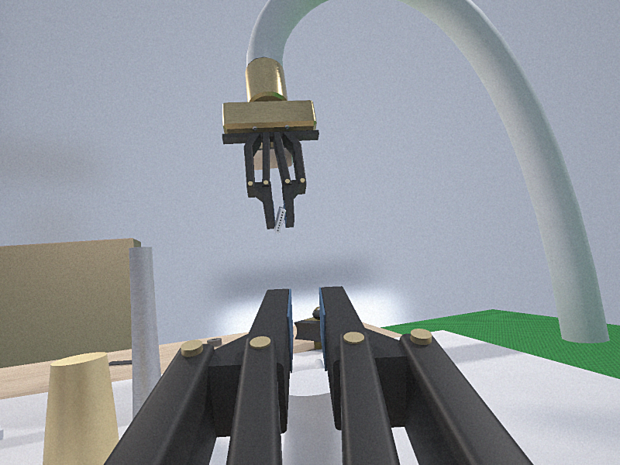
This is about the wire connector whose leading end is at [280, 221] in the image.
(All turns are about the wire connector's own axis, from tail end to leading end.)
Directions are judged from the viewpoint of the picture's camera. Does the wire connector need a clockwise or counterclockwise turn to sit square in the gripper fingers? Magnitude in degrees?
Counterclockwise, 19°
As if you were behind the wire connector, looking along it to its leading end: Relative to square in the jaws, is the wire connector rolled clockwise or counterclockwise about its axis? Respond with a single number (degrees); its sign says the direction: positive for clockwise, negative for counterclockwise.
-19
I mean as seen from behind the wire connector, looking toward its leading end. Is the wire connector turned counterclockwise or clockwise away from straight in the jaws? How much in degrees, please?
Counterclockwise, 19°
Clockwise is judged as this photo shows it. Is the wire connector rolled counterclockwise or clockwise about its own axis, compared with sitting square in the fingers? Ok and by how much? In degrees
Clockwise, 19°
